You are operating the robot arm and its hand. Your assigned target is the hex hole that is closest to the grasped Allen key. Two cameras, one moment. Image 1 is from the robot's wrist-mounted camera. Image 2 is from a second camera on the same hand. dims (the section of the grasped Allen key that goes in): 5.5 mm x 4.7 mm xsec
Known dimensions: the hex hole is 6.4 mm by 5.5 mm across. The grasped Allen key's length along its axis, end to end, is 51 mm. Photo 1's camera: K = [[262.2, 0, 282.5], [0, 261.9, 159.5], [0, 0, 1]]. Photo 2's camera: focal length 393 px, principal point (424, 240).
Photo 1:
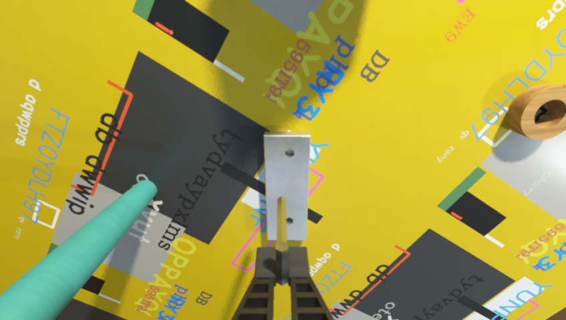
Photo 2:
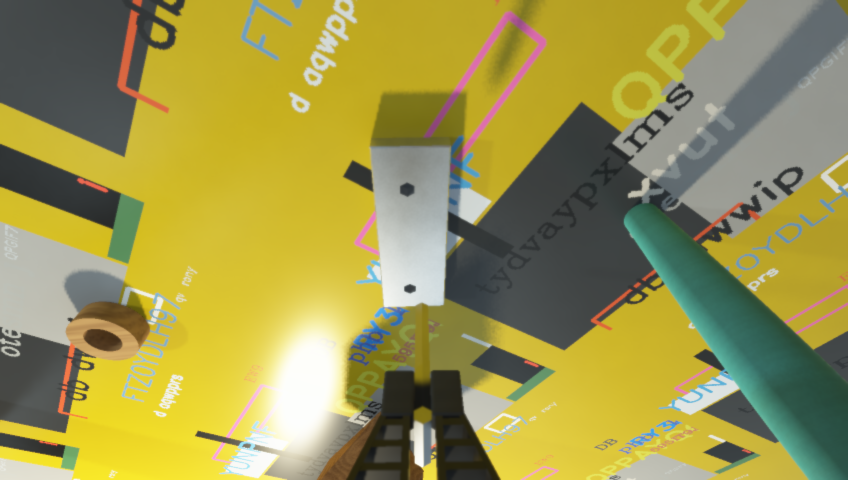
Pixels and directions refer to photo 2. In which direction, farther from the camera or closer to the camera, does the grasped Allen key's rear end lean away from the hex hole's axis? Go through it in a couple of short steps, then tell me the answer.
Leading end at (421, 307)
50 mm back along its center line: (422, 427)
If it were straight, that would be at (428, 439)
The difference has a component of 10.7 px closer to the camera
At about 1.86 px/mm, that's 10.7 / 1.86 = 5.8 mm
Its rear end leans asin(5.8 / 50) = 7° that way, so its leading end points farther from the camera
=> closer
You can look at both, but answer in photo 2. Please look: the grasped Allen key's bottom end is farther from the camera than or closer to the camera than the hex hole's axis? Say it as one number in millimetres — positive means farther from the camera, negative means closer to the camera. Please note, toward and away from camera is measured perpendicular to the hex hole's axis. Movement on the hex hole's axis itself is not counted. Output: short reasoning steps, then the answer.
Photo 2: leading end at (421, 307), hex hole at (410, 288)
Photo 1: leading end at (281, 199), hex hole at (289, 153)
Let g be the gap along the axis, d the offset away from photo 2's camera, and s the offset to the right in photo 2
s ≈ 4.7 mm
In photo 2 it looks 7.1 mm out along the axis: 0.69 g + 0.72 d - 0.01 s = 7.1
In photo 1 it looks 26.0 mm out along the axis: 0.37 g - 0.93 d - 0.01 s = 26.0
Solving: g = 28.0 mm, d = -16.9 mm
=> -16.9
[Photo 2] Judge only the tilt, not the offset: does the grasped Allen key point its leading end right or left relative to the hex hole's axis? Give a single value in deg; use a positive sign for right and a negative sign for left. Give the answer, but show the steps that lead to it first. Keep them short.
Leading end at (421, 307)
50 mm back along its center line: (422, 427)
If it were straight, that would be at (428, 439)
The difference has a component of 5.2 px left
At about 3.66 px/mm, that's 5.2 / 3.66 = 1.4 mm
Its rear end leans asin(1.4 / 50) = 2° that way, so its leading end points right
=> 2
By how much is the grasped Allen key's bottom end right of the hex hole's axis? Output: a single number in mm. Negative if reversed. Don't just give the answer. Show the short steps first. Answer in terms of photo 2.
Leading end at (421, 307), hex hole at (410, 288)
Gap along the axis ≈ 27.9 mm
Pushed straight in, it lands at (419, 260)
Its miss has a component of 10.5 px right
Scale that way ≈ 2.23 px/mm
Offset = 10.5 / 2.23 = 4.7 mm
=> 4.7
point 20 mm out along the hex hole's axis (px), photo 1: (289, 166)
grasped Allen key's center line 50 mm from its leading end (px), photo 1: (282, 279)
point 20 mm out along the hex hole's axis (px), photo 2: (410, 321)
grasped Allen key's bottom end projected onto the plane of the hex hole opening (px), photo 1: (282, 177)
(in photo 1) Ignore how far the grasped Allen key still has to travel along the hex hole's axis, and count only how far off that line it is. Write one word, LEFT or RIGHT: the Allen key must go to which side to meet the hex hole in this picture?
RIGHT
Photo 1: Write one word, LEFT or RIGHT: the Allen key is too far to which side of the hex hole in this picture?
LEFT
